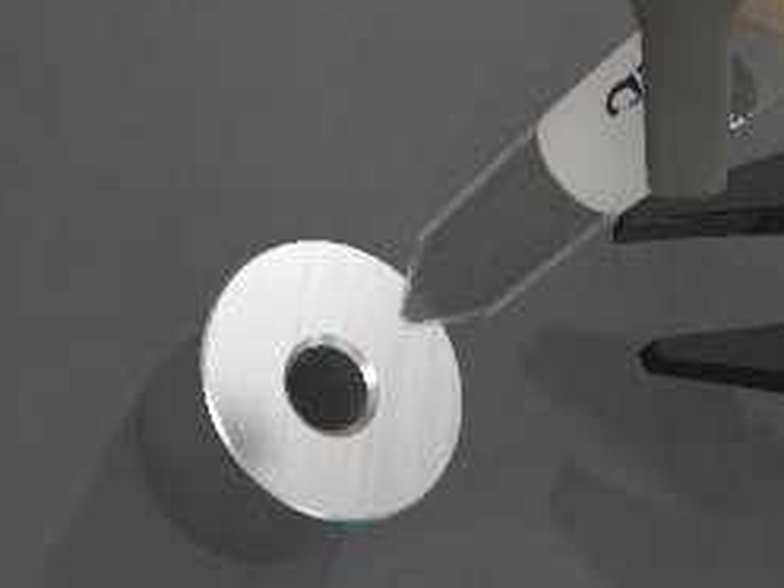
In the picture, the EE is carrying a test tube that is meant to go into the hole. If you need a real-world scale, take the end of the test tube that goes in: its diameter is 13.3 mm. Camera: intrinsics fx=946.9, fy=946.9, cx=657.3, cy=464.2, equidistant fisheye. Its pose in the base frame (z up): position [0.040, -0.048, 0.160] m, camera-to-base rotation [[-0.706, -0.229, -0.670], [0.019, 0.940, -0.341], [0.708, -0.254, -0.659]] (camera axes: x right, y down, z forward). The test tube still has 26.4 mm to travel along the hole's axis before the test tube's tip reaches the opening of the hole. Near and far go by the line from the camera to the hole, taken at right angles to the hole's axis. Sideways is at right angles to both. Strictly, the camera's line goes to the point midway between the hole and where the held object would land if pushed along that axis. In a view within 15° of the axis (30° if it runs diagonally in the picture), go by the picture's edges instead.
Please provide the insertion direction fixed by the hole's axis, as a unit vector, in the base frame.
[0.00, 0.00, -1.00]

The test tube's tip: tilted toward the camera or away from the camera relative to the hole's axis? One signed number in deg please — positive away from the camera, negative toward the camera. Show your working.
Tip at (409, 316)
50 mm back along its center line: (679, 85)
If it were straight, that would be at (690, 128)
The difference has a component of 15.9 px away from the camera
At about 5.16 px/mm, that's 15.9 / 5.16 = 3.1 mm
Its back end leans asin(3.1 / 50) = 4° that way, so its tip points toward the camera
Final answer: -4

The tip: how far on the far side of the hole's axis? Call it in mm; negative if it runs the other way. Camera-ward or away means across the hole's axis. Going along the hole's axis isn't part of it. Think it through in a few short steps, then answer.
Tip at (409, 316), hole at (332, 385)
Gap along the axis ≈ 26.4 mm
Pushed straight in, it lands at (320, 381)
Its miss has a component of 7.6 px toward the camera
Scale that way ≈ 5.48 px/mm
Offset = 7.6 / 5.48 = 1.4 mm
Final answer: -1.4

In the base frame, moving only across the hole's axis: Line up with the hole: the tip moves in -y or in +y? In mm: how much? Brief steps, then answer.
Move down in the image ≈ 1.6 mm, along [-0.74, 0.67, 0.00]
Move away from the camera ≈ 1.4 mm, along [-0.67, -0.74, 0.00]
y: 1.6 × 0.67 + 1.4 × -0.74 = 0.0 mm
Final answer: 0.0 mm

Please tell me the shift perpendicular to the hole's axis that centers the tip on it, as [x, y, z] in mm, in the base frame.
[-2.1, 0.0, 0.0]

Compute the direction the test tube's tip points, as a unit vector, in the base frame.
[-0.02, 0.10, -0.99]

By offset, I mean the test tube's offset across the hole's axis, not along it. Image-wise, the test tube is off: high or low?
High
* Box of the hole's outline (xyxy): [291, 342, 371, 428]
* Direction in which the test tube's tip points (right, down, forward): [-0.69, 0.35, 0.64]
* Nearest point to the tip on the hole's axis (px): (422, 321)
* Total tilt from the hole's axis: 6°
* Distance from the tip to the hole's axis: 2.1 mm
